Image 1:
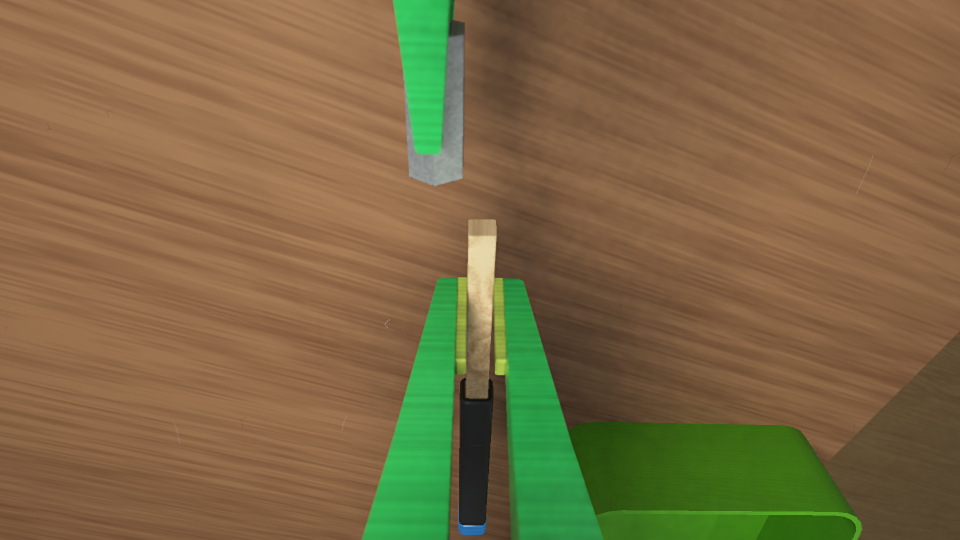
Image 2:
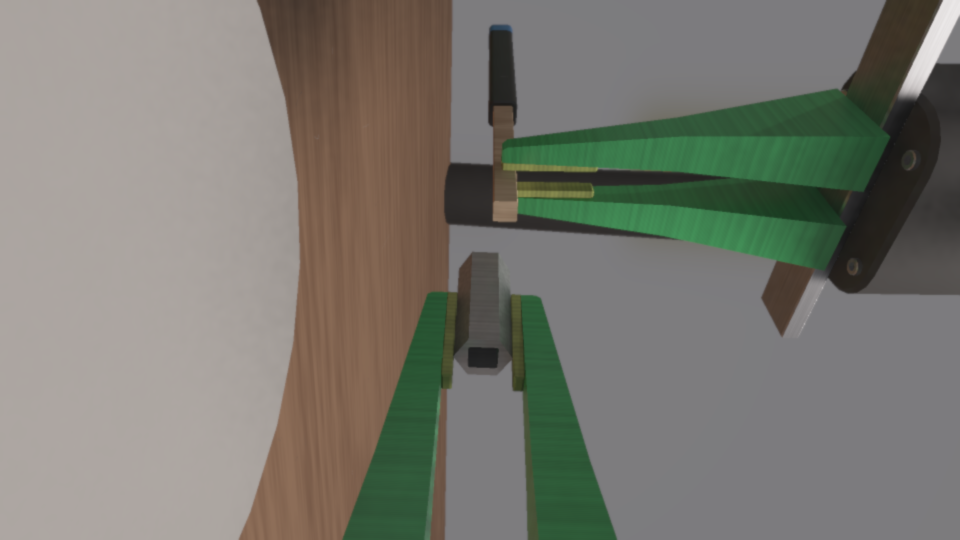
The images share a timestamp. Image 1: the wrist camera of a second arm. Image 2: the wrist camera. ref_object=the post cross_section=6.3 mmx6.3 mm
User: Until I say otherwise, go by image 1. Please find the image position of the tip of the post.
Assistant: [482, 227]

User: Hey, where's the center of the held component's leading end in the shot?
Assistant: [436, 170]

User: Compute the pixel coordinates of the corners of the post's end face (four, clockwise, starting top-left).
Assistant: [468, 219], [496, 219], [496, 236], [468, 235]

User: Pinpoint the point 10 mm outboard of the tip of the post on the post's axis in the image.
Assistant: [483, 190]

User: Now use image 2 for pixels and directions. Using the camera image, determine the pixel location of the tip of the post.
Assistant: [505, 211]

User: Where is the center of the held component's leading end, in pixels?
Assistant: [484, 268]

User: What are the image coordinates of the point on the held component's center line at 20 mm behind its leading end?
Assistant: [483, 322]

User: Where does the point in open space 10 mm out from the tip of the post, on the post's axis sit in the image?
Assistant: [506, 233]

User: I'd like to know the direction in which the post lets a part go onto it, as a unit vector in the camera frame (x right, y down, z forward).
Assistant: [0.02, -0.64, 0.77]

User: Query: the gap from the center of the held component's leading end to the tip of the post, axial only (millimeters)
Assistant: 11 mm

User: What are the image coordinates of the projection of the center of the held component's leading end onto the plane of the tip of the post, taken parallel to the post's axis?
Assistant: [484, 242]

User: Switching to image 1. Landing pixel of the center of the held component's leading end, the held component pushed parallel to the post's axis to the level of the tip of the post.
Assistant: [437, 213]

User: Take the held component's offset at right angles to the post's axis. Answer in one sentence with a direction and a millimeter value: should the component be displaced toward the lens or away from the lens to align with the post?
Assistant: It should be displaced 5 mm toward the lens.

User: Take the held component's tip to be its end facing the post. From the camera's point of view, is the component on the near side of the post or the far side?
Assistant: The far side.

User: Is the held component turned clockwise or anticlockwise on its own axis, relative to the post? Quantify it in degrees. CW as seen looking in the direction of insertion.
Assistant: Clockwise, 1°

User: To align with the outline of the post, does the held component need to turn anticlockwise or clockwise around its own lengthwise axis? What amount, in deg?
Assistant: Anticlockwise, 1°

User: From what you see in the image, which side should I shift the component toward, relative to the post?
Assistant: The right

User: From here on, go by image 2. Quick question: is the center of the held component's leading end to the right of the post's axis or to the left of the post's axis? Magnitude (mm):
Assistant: Left, 6 mm

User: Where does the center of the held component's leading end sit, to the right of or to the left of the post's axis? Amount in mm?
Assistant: Left, 6 mm

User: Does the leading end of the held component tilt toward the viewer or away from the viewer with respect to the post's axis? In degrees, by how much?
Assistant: 0°

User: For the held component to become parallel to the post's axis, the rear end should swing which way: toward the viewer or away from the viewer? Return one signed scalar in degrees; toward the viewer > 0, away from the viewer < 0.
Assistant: 0
